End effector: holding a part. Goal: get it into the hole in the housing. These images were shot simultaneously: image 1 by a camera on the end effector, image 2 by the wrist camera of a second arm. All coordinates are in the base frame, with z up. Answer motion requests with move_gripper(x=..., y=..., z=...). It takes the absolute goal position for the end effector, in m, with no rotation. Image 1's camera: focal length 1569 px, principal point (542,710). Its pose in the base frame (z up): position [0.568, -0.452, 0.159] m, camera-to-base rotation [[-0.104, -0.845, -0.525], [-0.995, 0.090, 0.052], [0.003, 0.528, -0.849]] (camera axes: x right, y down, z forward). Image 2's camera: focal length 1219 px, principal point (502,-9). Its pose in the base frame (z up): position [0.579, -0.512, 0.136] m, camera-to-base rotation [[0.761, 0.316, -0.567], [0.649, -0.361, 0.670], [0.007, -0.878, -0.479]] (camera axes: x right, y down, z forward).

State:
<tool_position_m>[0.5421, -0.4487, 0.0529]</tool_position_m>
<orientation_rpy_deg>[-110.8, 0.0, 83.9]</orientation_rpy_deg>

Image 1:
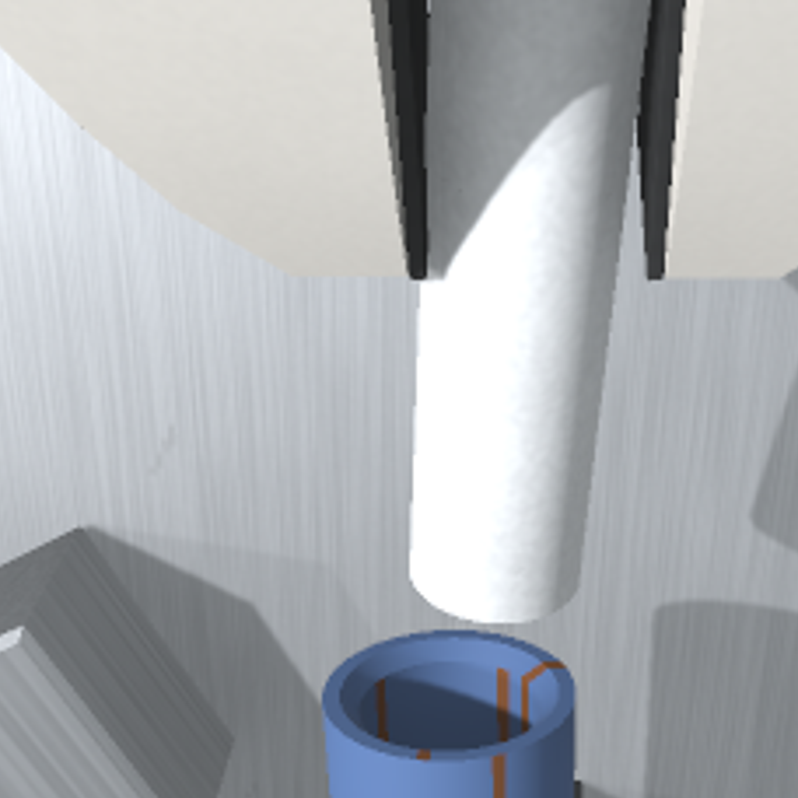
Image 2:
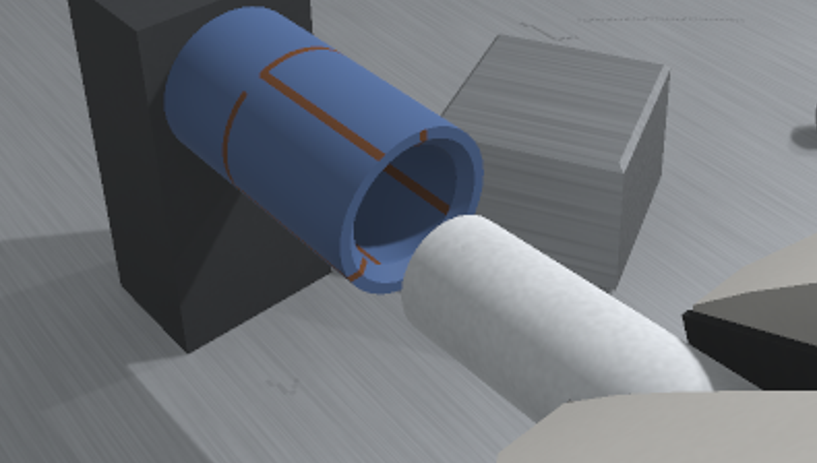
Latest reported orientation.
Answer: [-110.8, 0.0, 83.9]
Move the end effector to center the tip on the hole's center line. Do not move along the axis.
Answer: move_gripper(x=0.5425, y=-0.4449, z=0.0526)
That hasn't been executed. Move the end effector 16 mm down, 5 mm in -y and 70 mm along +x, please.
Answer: move_gripper(x=0.6121, y=-0.4537, z=0.0369)
